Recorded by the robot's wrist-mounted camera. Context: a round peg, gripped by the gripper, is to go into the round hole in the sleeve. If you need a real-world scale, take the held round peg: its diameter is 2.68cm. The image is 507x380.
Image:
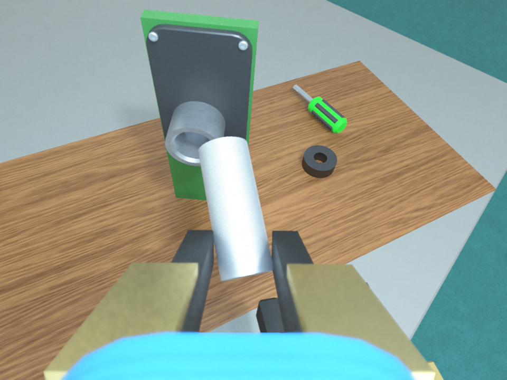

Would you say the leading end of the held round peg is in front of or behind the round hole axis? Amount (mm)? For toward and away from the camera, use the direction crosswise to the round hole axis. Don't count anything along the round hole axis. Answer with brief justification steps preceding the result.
Tip at (222, 147), round hole at (193, 148)
Gap along the axis ≈ 31.6 mm
Pushed straight in, it lands at (229, 108)
Its miss has a component of 46.5 px toward the viewer
Scale that way ≈ 1.1 px/mm
Offset = 46.5 / 1.1 = 42.3 mm
=> In front, 42.3 mm

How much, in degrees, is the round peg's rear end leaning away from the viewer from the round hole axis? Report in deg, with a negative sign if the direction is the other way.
17
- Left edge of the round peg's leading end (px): (198, 150)
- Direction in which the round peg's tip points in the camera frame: [-0.20, -0.95, 0.26]
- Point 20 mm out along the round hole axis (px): (188, 171)
